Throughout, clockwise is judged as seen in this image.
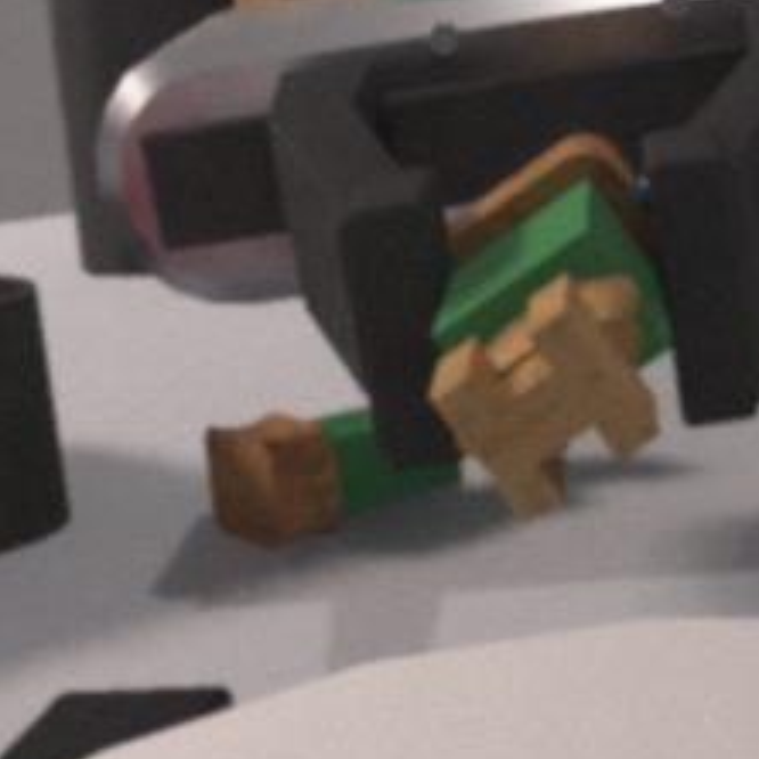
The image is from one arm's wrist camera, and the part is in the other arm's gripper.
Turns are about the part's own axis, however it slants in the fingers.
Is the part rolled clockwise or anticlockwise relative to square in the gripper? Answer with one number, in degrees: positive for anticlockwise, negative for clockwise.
26
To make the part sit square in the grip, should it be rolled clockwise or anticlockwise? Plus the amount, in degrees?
Clockwise, 26°
